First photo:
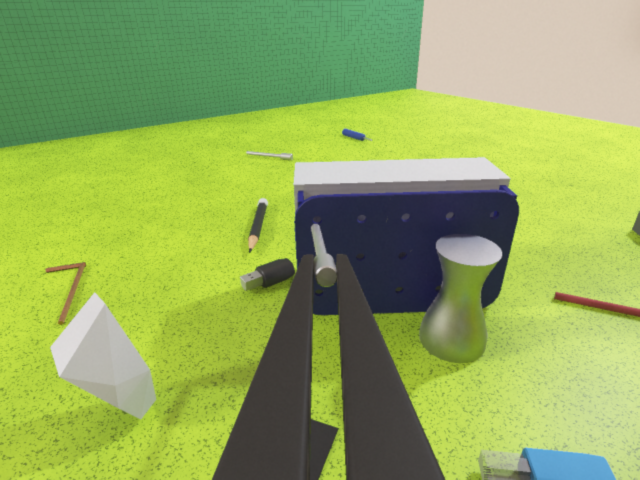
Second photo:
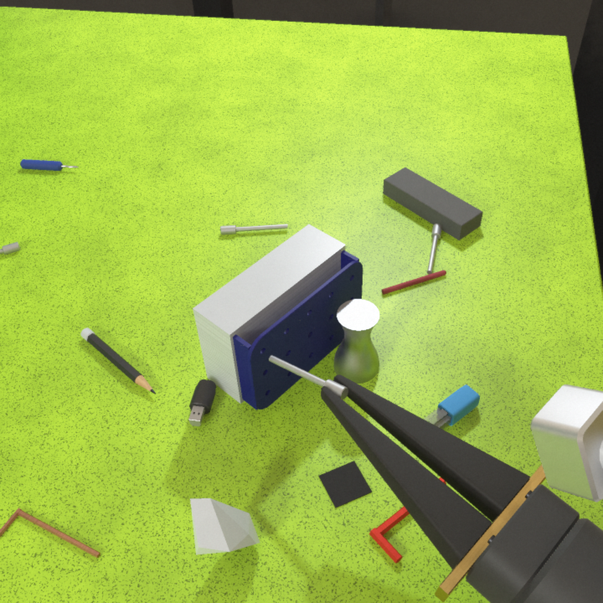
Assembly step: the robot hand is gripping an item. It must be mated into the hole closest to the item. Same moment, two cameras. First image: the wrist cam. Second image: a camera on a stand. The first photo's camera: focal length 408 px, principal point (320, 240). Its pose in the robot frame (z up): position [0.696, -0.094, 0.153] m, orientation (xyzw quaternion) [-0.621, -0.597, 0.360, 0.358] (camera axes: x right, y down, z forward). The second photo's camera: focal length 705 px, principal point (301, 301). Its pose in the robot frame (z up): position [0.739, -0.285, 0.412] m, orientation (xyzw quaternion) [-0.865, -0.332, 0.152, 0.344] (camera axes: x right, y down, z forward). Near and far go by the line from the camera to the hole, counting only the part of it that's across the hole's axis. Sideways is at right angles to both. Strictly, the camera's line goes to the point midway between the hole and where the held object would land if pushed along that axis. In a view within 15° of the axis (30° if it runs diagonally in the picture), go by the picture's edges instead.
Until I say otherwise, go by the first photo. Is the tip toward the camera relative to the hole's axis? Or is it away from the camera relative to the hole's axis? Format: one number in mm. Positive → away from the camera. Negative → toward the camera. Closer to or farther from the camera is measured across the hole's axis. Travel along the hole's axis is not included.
-0.3
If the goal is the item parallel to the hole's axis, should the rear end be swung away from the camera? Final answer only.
yes
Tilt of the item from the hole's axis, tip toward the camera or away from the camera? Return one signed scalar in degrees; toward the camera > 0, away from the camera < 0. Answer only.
-11
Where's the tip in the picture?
(315, 227)
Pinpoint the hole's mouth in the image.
(317, 220)
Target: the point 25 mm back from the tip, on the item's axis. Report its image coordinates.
(319, 244)
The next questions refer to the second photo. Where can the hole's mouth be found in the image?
(262, 350)
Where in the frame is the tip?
(271, 358)
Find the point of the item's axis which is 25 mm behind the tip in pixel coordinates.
(300, 372)
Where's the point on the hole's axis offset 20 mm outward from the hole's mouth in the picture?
(285, 366)
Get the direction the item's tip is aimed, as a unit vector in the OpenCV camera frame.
[-0.75, -0.30, 0.59]
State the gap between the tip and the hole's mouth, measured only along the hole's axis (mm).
8.6
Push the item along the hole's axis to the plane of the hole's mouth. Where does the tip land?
(261, 351)
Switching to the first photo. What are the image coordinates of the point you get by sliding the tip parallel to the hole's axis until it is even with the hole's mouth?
(315, 220)
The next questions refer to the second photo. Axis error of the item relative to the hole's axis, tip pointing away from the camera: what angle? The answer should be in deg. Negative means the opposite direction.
8
